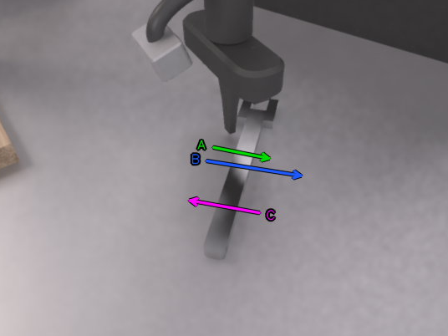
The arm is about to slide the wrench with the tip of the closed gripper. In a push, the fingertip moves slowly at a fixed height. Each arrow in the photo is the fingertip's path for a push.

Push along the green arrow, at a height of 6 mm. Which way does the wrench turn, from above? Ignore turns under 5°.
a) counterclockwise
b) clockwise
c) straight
b
